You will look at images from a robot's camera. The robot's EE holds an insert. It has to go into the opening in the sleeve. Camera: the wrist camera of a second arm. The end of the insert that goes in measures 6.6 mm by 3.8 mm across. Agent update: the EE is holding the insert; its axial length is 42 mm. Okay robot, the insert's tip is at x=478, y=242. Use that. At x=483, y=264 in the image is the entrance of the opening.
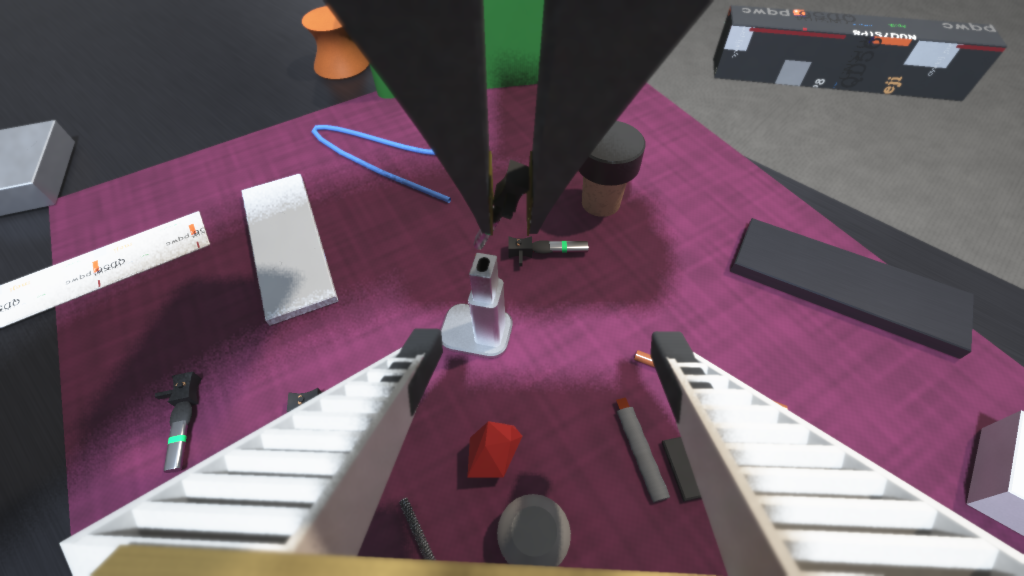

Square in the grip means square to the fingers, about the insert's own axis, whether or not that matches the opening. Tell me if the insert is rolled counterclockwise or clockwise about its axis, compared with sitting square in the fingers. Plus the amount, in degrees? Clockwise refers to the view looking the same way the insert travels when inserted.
clockwise, 8.8°
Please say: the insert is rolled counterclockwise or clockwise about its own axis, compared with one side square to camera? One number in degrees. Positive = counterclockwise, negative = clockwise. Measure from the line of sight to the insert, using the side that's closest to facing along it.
15.9
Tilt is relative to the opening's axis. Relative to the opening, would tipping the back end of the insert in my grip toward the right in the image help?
No
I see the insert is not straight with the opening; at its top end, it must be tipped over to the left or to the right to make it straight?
It must be tipped to the left.
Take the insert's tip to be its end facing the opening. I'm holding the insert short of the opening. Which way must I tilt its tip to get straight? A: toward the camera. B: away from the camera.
A
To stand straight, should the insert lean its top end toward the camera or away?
away
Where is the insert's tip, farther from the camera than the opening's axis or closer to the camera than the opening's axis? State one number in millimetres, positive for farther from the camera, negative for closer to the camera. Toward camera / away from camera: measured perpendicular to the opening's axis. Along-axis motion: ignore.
3.3
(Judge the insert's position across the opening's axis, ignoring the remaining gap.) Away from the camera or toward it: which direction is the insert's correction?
Toward the camera.
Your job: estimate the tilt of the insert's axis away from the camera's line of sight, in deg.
35.4°
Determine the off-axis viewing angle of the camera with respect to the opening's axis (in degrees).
38.2°
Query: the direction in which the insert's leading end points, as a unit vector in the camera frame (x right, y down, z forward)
[-0.36, 0.42, 0.83]
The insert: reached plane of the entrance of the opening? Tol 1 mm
no
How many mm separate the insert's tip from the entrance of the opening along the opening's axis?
9.6 mm
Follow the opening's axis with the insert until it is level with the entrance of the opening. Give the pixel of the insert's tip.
x=480, y=258
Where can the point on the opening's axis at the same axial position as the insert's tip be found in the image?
x=481, y=248
